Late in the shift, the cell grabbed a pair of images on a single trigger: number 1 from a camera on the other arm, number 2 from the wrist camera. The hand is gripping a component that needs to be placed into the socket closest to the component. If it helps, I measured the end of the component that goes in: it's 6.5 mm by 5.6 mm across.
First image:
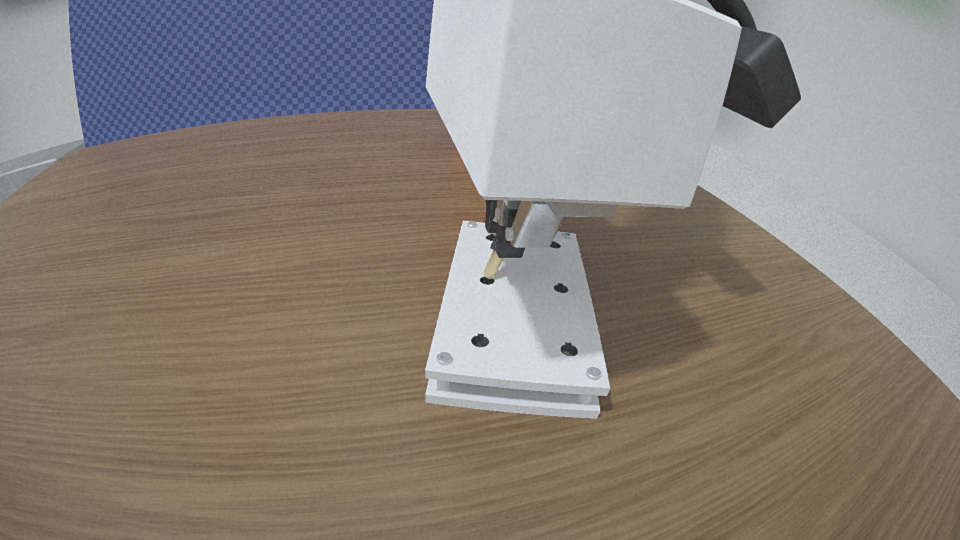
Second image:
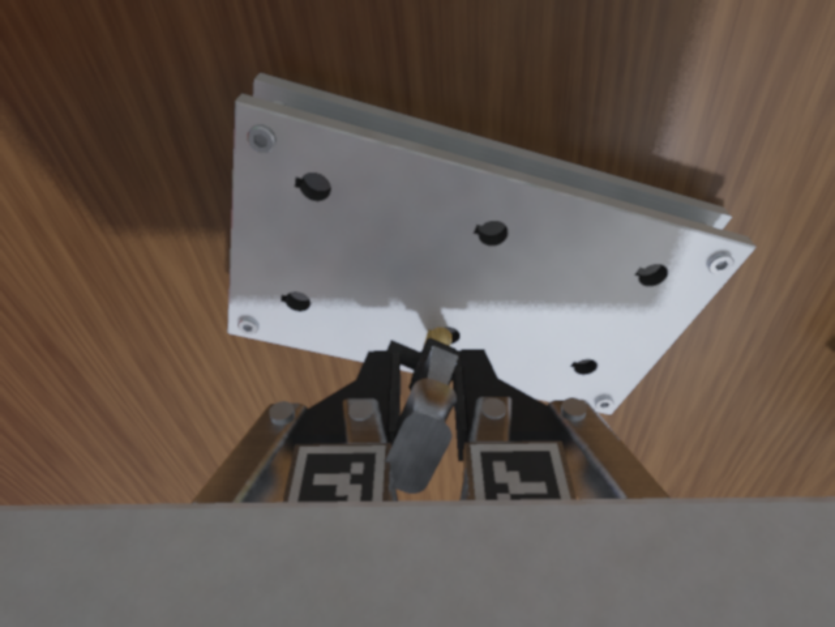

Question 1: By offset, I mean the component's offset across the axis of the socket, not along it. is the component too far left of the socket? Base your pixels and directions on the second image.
yes

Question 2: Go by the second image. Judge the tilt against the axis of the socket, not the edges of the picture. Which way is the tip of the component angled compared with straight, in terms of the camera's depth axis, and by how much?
Away from the camera, 20°

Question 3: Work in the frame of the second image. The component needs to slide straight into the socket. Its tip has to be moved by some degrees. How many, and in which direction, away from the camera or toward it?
20 degrees, toward the camera.

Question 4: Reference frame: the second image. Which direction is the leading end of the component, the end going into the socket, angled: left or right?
right

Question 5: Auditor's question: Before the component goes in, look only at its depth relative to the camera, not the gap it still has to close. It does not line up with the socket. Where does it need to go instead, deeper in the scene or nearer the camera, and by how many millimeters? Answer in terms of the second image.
Deeper in the scene, 0.8 mm

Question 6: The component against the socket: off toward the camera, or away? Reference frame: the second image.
toward the camera
